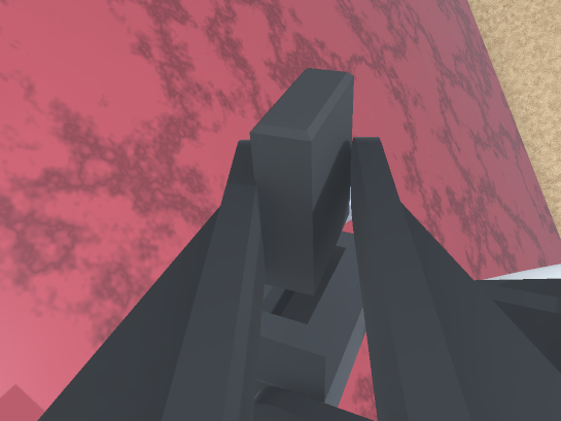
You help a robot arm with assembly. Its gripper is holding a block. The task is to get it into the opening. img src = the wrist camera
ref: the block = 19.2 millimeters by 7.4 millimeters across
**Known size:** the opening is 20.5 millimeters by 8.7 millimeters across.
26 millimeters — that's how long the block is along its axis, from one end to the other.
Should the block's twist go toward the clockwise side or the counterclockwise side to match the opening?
clockwise
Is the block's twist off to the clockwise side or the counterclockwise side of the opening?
counterclockwise
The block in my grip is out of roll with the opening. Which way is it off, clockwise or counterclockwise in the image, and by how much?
Counterclockwise, by 3°.
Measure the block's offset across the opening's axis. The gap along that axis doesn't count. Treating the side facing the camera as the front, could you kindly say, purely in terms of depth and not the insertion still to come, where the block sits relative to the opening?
In front of it
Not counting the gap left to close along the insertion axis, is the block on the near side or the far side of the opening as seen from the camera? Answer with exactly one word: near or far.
near
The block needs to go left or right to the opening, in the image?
Left
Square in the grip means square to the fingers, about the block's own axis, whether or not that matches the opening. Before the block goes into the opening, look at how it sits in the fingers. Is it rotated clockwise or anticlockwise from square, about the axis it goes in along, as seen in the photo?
It's rotated clockwise from square.
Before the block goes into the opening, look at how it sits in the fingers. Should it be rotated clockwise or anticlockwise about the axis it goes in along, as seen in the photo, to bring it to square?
It should be rotated anticlockwise.
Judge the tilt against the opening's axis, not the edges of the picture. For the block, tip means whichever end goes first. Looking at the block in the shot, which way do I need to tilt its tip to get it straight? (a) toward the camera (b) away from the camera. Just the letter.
a
